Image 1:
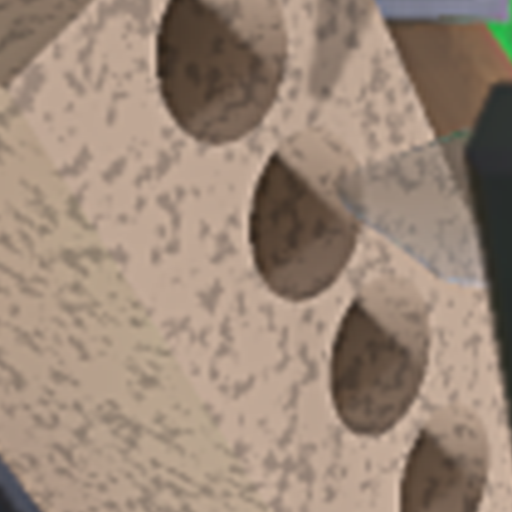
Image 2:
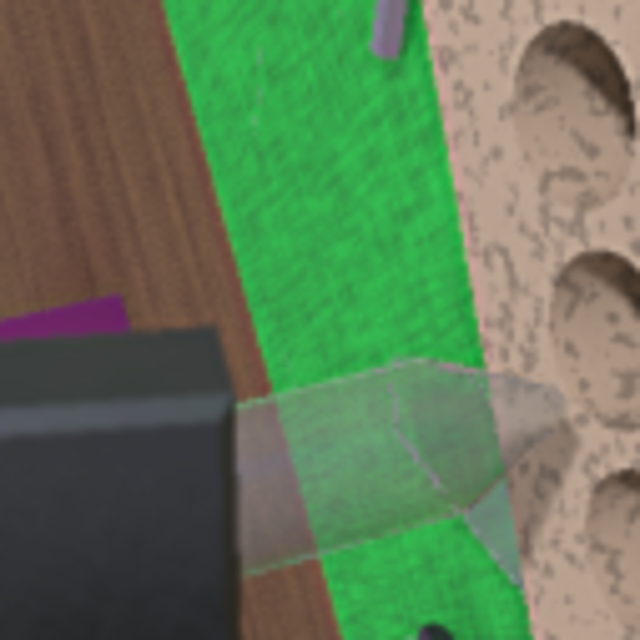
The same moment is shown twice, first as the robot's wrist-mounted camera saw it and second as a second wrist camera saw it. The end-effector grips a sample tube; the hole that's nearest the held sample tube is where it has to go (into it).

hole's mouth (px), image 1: [308, 214]
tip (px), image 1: [351, 190]
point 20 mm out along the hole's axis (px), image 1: [463, 236]
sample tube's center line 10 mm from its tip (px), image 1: [430, 201]
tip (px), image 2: [554, 404]
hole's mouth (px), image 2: [609, 341]
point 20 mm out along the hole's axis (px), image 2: [443, 384]
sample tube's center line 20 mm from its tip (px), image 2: [385, 450]
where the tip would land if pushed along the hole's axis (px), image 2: [617, 387]
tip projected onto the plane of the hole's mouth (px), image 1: [291, 182]
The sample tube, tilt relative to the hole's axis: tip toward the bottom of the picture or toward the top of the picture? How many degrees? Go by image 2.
0 degrees
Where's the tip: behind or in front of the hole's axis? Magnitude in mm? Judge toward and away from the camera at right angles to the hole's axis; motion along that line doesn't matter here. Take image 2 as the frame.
0.8 mm behind
